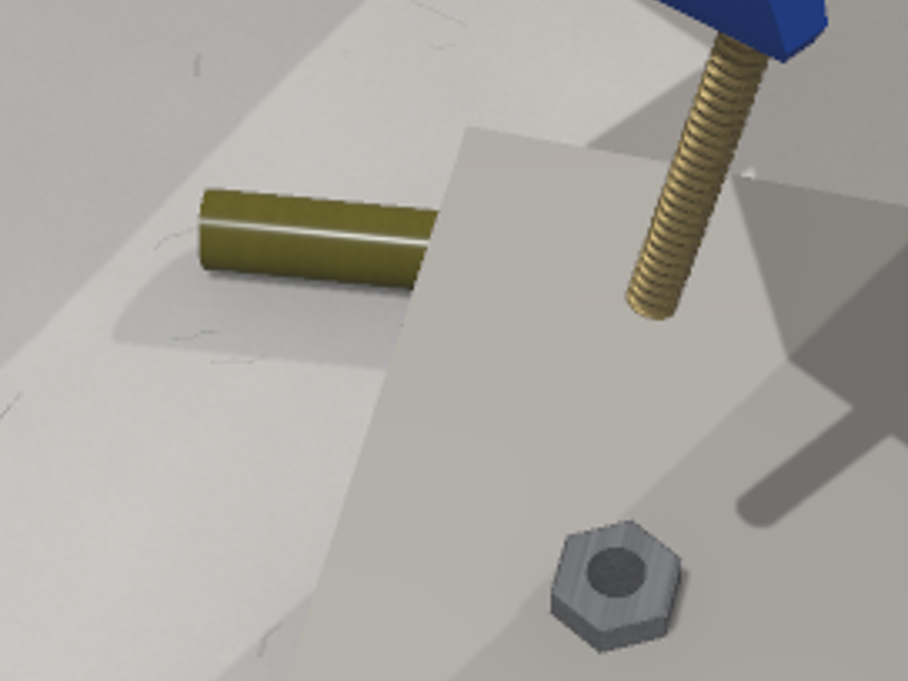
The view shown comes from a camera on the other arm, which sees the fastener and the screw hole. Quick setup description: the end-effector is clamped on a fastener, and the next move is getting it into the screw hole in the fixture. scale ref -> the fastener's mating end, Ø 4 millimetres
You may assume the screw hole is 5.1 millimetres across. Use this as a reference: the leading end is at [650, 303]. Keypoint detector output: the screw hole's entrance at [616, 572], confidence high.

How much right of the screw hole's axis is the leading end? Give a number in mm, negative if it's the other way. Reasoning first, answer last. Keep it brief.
Leading end at [650, 303], screw hole at [616, 572]
Gap along the axis ≈ 35.4 mm
Pushed straight in, it lands at [636, 591]
Its miss has a component of 20.4 px right
Scale that way ≈ 11.8 px/mm
Offset = 20.4 / 11.8 = 1.7 mm
=> 1.7
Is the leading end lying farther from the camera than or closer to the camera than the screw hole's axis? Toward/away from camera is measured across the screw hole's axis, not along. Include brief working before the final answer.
Leading end at [650, 303], screw hole at [616, 572]
Gap along the axis ≈ 35.4 mm
Pushed straight in, it lands at [636, 591]
Its miss has a component of 17.9 px closer to the camera
Scale that way ≈ 9.89 px/mm
Offset = 17.9 / 9.89 = 1.8 mm
=> Closer
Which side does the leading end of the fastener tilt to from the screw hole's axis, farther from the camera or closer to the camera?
Closer
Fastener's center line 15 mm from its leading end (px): [715, 123]
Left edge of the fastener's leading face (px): [624, 297]
